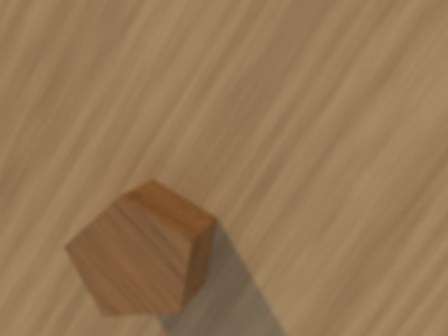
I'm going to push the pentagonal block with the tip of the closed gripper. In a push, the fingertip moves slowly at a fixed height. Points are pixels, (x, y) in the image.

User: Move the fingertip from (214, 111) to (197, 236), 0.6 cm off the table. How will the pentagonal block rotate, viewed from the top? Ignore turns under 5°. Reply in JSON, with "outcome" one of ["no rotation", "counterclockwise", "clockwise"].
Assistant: {"outcome": "clockwise"}
